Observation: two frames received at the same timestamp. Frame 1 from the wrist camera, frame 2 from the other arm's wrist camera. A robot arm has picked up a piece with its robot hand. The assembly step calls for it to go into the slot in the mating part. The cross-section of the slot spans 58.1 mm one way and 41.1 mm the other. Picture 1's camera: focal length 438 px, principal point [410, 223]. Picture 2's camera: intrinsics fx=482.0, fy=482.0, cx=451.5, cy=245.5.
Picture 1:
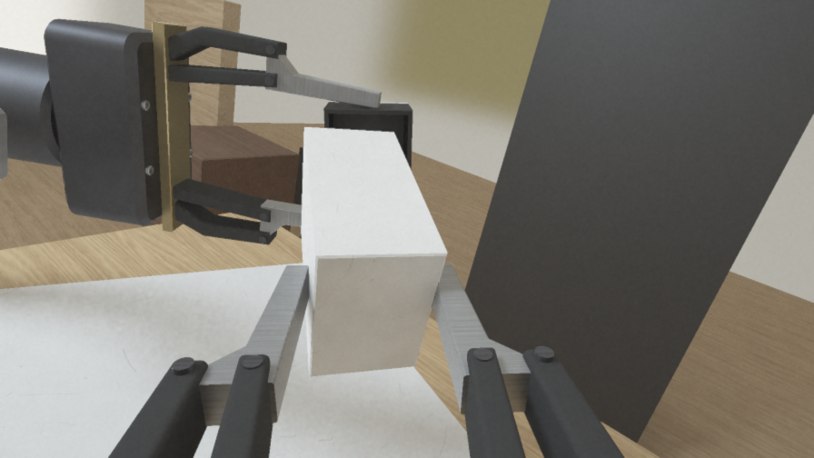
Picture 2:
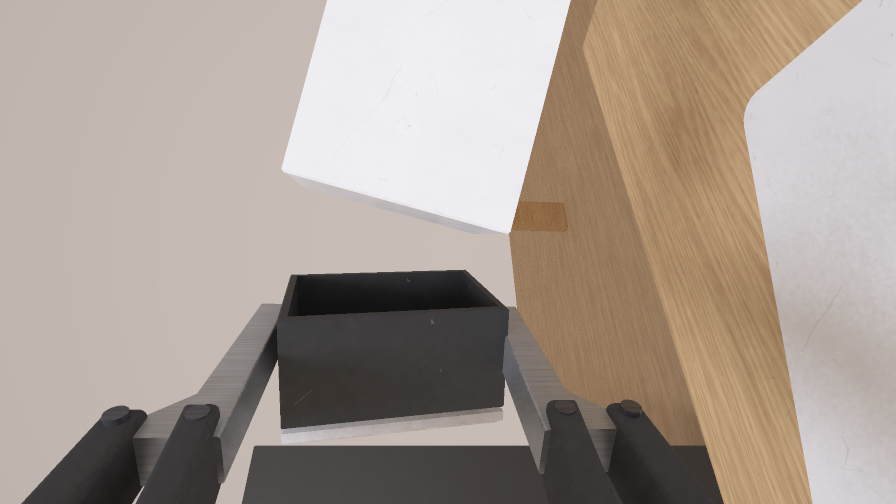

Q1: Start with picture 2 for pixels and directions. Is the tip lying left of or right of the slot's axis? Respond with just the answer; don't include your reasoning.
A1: Right

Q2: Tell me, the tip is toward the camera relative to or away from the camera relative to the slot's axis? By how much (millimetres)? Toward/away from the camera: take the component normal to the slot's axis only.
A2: 11.4 mm toward

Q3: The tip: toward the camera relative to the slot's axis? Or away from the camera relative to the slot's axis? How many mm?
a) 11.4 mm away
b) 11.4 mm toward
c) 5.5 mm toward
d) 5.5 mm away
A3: b

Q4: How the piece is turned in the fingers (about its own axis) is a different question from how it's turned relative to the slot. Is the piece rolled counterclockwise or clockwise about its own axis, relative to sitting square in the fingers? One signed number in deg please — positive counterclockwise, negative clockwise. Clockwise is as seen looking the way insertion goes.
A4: -7

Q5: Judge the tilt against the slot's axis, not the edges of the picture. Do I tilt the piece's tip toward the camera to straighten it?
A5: No.

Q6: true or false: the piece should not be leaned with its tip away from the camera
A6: false

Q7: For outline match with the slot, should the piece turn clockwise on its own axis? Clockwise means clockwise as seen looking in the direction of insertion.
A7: No

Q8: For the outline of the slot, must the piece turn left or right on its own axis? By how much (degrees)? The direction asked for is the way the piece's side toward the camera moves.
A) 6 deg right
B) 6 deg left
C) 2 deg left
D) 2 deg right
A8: A

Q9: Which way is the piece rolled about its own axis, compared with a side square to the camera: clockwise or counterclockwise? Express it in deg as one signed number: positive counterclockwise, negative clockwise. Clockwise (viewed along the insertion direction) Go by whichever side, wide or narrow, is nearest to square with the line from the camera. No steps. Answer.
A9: 2
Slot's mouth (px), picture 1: [369, 169]
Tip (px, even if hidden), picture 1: [345, 183]
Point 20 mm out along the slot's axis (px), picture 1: [369, 179]
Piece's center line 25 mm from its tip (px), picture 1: [351, 214]
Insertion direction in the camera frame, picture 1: [-0.09, -0.37, 0.92]
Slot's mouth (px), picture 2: [389, 289]
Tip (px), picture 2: [395, 208]
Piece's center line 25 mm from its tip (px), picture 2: [418, 123]
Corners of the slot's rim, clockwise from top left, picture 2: [297, 276], [461, 271], [498, 306], [287, 316]
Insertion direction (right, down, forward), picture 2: [-0.03, 0.98, 0.20]
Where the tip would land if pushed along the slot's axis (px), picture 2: [394, 301]
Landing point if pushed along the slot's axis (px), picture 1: [347, 169]

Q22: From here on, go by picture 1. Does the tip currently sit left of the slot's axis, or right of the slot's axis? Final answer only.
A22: Left

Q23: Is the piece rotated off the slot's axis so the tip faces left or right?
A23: Left

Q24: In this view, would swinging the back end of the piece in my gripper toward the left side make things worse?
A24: No
